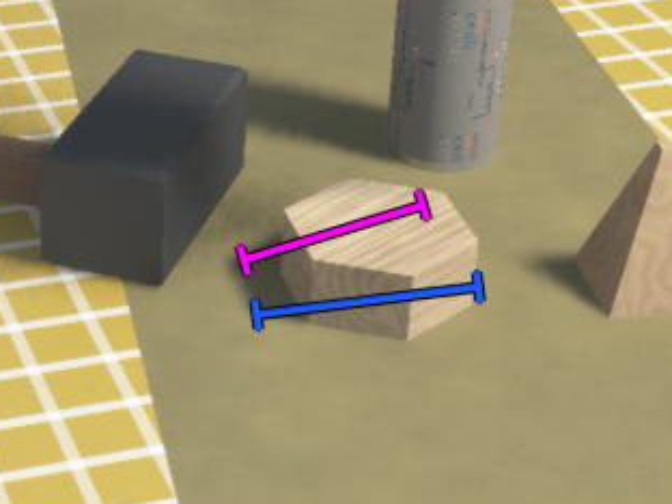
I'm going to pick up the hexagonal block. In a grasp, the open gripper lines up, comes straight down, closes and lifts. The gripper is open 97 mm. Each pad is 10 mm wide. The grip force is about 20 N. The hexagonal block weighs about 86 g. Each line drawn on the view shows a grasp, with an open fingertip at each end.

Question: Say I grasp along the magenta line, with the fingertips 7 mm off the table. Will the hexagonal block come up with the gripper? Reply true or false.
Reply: false
